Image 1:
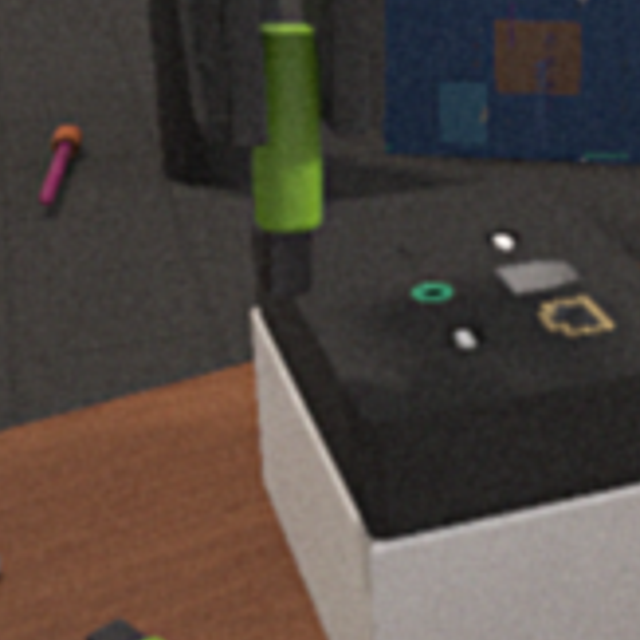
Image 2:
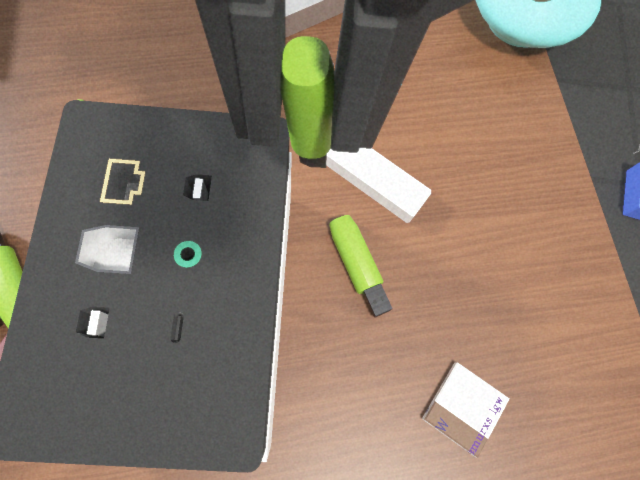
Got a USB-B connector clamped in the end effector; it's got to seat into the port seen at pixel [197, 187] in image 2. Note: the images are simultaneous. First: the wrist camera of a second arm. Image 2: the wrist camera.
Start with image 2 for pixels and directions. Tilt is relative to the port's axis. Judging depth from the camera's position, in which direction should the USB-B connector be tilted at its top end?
Away from the camera's position
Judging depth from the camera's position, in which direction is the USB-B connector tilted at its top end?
Toward the camera's position
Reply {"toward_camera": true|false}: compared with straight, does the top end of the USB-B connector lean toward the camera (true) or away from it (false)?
{"toward_camera": true}
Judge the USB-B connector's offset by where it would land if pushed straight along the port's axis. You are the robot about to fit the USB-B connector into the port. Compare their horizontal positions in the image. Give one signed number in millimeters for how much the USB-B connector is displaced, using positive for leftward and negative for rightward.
-34.5 mm
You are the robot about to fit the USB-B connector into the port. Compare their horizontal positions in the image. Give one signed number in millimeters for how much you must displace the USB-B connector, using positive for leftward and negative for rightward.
+34.5 mm
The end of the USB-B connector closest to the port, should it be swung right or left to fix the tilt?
It should be swung left.
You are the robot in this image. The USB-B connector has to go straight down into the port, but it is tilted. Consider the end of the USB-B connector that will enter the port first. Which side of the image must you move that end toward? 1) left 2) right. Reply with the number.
1
